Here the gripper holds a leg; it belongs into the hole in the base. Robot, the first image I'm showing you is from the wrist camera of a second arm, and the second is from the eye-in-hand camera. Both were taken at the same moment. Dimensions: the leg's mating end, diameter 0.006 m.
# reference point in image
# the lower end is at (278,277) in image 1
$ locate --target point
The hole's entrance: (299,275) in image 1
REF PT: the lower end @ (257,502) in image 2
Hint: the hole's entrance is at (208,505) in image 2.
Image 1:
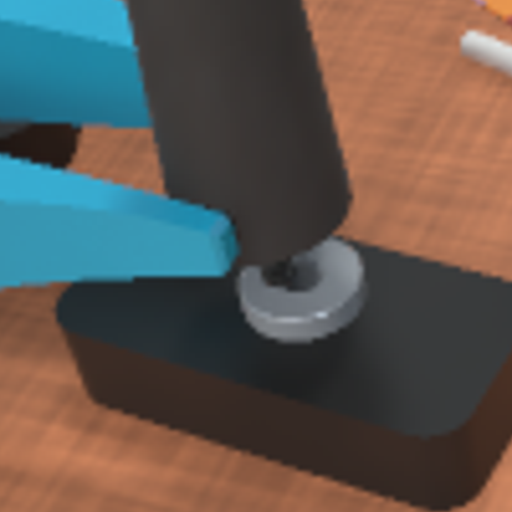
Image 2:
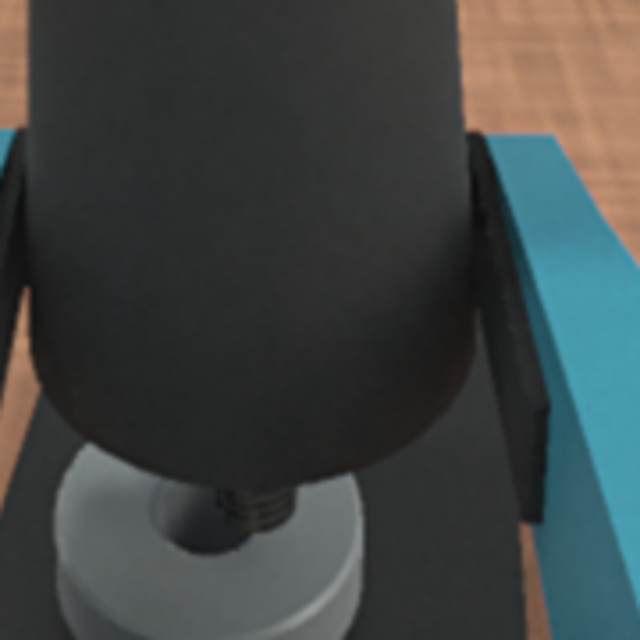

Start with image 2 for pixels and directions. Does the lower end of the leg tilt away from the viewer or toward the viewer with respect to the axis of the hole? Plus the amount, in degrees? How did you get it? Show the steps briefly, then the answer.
If it were straight, the leg would be seen about 45° from end-on
It's seen about 45° from end-on
Its tail end leans 45 - 45 = 0°
Final answer: 0 degrees

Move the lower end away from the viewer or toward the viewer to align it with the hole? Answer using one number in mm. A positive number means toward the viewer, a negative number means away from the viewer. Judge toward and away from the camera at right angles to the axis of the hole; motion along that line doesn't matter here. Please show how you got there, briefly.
Image 2: lower end at (257,502), hole at (208,505)
Image 1: lower end at (278,277), hole at (299,275)
Let g be the gap along the axis, d the offset away from image 2's camera, and s the offset to the right in image 2
s ≈ 3.5 mm
In image 2 it looks 0.2 mm out along the axis: 0.71 g + 0.7 d - 0.01 s = 0.2
In image 1 it looks 0.5 mm out along the axis: 0.75 g - 0.35 d - 0.56 s = 0.5
Solving: g = 2.3 mm, d = -2.0 mm
Final answer: -2.0
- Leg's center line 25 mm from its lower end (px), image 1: (252,163)
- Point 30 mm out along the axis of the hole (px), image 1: (267,141)
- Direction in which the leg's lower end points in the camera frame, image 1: [0.09, 0.67, 0.74]
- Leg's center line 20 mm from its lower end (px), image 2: (249,262)
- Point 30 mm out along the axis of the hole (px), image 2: (205,146)
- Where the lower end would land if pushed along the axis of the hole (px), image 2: (257,529)
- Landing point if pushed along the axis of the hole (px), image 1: (281,287)

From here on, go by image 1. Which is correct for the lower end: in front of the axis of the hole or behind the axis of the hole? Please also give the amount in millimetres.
1.9 mm in front

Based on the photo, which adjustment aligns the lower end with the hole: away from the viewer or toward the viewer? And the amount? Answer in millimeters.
1.9 mm away
